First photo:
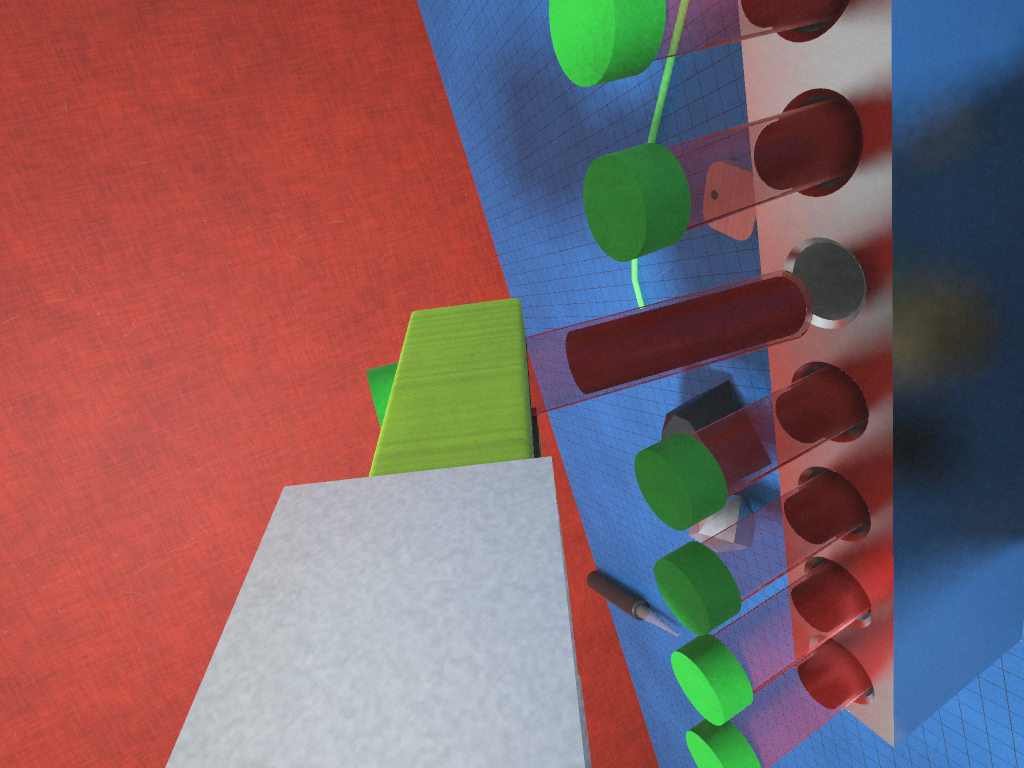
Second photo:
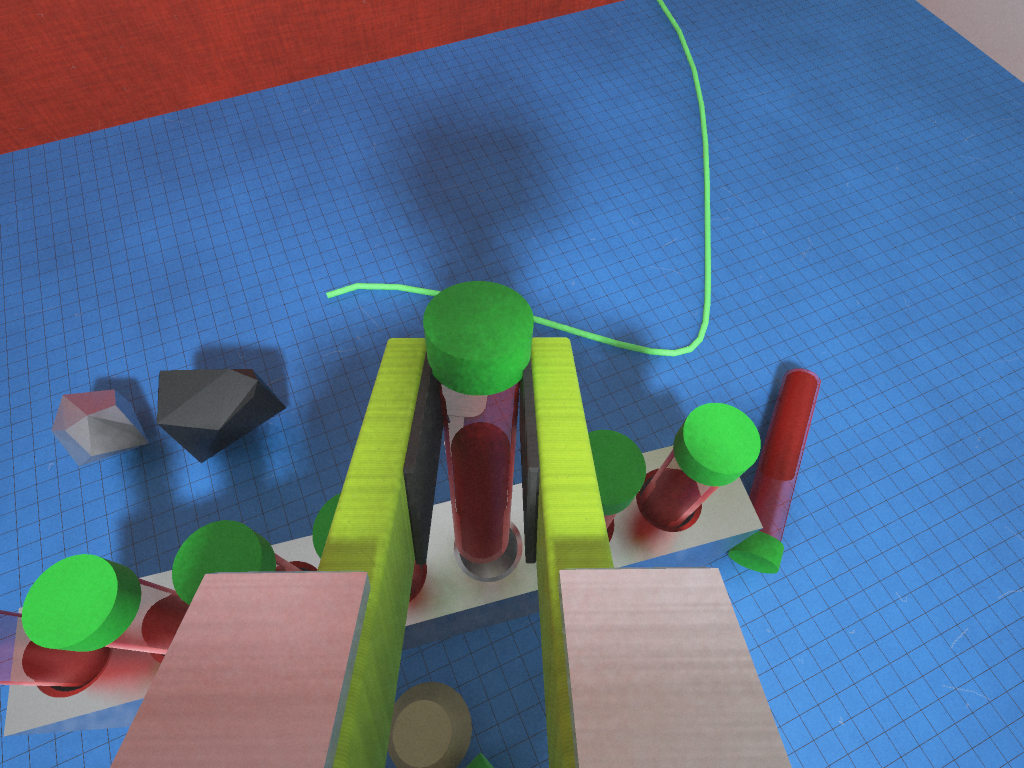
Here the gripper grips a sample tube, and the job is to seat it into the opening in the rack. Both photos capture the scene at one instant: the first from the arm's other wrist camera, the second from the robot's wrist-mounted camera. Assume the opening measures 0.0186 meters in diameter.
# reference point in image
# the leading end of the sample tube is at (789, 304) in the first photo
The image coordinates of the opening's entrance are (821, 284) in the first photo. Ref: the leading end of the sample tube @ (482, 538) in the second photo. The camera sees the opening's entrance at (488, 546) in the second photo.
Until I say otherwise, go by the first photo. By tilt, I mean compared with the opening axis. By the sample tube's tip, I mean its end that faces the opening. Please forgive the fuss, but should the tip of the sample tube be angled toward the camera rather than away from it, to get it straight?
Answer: No

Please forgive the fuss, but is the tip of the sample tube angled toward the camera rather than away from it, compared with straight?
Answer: Yes

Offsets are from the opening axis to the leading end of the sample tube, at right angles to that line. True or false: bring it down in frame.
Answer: False

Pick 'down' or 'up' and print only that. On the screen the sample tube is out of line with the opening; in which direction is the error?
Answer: down
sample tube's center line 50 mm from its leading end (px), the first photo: (586, 360)
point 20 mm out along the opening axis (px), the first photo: (757, 312)
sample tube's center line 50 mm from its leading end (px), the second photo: (480, 450)
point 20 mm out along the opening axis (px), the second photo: (487, 530)
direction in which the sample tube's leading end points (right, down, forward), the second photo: [-0.03, 0.62, 0.79]
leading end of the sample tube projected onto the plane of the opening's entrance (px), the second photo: (482, 546)
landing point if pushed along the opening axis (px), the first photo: (820, 290)

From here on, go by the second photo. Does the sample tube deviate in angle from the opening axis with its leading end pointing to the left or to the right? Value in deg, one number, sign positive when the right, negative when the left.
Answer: -1

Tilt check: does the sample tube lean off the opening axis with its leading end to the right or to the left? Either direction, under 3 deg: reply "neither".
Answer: neither

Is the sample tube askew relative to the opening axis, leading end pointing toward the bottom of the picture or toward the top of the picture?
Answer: down
